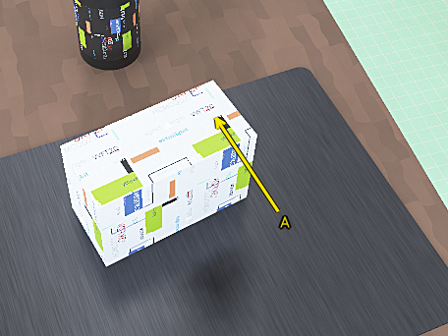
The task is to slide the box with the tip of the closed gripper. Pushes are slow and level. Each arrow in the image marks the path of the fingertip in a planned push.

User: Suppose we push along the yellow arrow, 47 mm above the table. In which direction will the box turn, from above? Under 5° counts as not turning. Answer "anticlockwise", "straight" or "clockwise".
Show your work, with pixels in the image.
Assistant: The push goes from (277, 210) to (216, 118).
In the image, it goes mostly up.
The center of mass is at (159, 173).
The push's line passes right of the center of mass.
Pushing up, right of the center of mass, turns it counterclockwise.
Answer: anticlockwise
